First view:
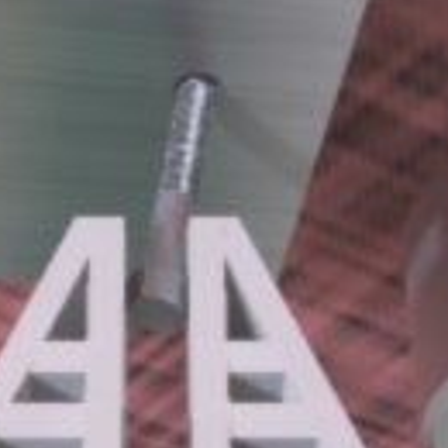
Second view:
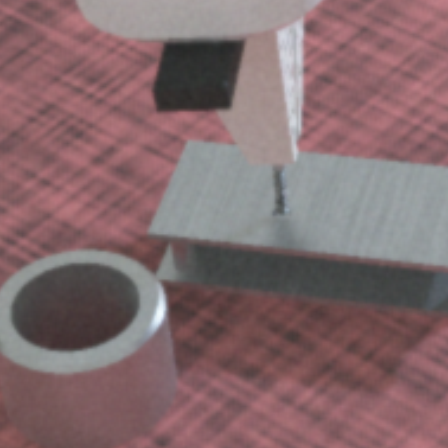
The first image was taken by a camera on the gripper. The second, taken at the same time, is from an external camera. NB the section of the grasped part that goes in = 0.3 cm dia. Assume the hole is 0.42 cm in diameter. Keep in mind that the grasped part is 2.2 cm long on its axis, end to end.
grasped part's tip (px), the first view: (197, 92)
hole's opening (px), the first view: (197, 91)
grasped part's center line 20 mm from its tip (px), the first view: (157, 295)
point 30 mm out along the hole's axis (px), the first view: (202, 411)
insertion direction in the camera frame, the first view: [0.00, -0.83, 0.56]
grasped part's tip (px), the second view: (282, 212)
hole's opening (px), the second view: (281, 213)
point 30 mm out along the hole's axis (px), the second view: (270, 105)
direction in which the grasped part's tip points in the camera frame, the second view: [0.05, 0.82, 0.57]
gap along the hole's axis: 0.4 mm
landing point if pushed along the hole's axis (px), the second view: (282, 213)
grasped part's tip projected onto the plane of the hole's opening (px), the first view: (197, 89)
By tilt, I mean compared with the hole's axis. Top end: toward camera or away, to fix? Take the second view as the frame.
toward
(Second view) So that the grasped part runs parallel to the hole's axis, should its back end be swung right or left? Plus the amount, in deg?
left, 1.1°
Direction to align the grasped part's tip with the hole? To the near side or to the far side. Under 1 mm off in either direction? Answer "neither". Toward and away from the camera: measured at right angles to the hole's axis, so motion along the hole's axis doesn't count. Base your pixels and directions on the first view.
neither
